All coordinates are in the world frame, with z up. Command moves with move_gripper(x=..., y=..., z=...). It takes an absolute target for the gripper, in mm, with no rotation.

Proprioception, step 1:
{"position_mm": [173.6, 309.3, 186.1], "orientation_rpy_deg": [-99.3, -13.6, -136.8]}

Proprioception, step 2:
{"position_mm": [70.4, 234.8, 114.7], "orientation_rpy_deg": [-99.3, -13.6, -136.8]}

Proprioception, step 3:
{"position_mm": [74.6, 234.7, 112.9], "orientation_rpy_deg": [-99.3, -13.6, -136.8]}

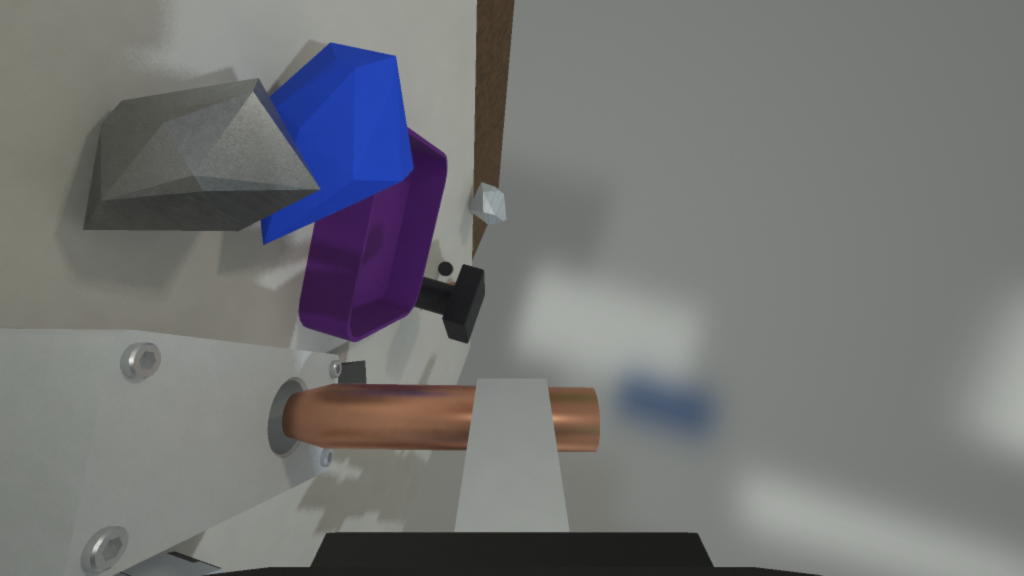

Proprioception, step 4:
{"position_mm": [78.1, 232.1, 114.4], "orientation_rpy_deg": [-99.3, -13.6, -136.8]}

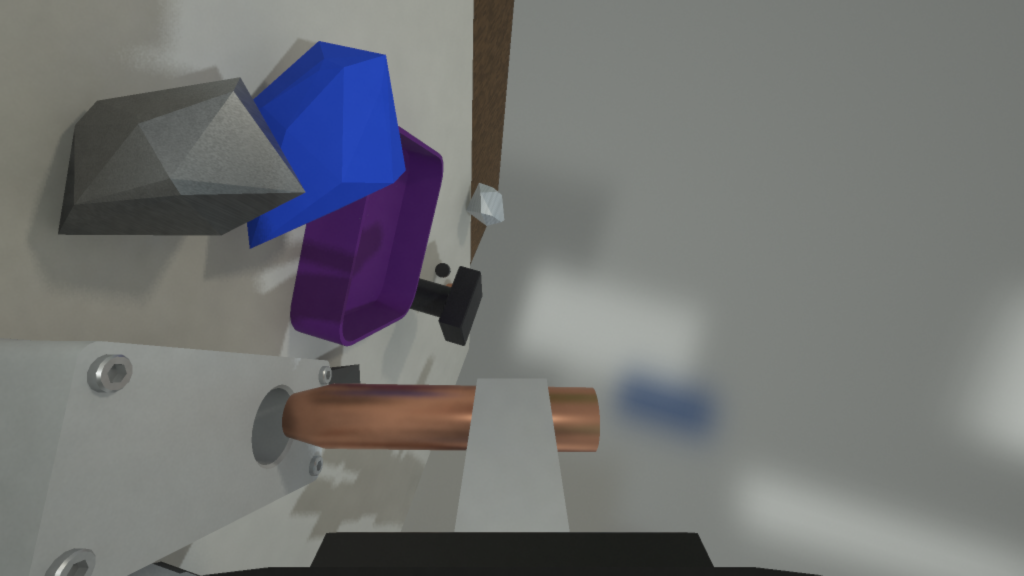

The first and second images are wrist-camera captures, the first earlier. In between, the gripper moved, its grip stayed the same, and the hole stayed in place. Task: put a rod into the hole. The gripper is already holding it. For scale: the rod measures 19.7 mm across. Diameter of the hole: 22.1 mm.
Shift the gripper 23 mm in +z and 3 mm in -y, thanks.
move_gripper(x=78.1, y=229.1, z=137.4)
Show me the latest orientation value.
[-99.3, -13.6, -136.8]
